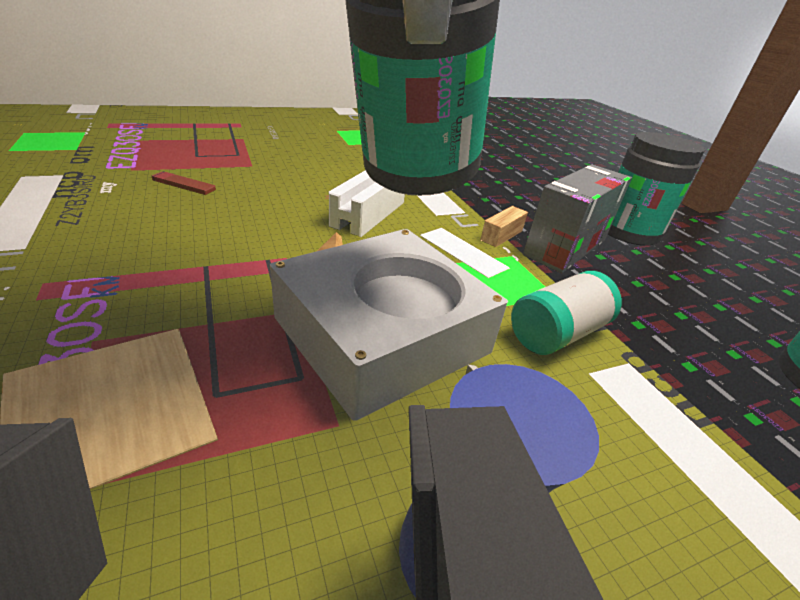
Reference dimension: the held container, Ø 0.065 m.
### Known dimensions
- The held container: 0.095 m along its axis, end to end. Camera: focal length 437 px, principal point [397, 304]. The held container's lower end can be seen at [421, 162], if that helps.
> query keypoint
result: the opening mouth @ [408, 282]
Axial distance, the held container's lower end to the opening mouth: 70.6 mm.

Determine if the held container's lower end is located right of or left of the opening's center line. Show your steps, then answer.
Leading end at [421, 162], opening at [408, 282]
Gap along the axis ≈ 70.6 mm
Pushed straight in, it lands at [407, 268]
Its miss has a component of 2.7 px left
Scale that way ≈ 1.55 px/mm
Offset = 2.7 / 1.55 = 1.7 mm
Final answer: Left

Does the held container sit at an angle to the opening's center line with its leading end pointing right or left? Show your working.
Leading end at [421, 162]
50 mm back along its center line: [422, 68]
If it were straight, that would be at [435, 62]
The difference has a component of 11.7 px left
At about 2.07 px/mm, that's 11.7 / 2.07 = 5.7 mm
Its tail end leans asin(5.7 / 50) = 7° that way, so its leading end points right
Final answer: Right

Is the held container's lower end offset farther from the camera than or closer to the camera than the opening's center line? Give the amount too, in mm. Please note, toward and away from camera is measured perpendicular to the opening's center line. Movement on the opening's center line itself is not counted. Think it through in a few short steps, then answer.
Leading end at [421, 162], opening at [408, 282]
Gap along the axis ≈ 70.6 mm
Pushed straight in, it lands at [407, 268]
Its miss has a component of 13.5 px farther from the camera
Scale that way ≈ 0.84 px/mm
Offset = 13.5 / 0.84 = 16.1 mm
Final answer: 16.1 mm farther

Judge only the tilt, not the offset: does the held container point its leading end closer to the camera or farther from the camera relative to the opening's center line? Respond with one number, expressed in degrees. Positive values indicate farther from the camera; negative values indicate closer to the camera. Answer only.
14
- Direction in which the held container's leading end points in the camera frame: [0.04, 0.64, 0.77]
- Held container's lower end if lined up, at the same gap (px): [423, 172]
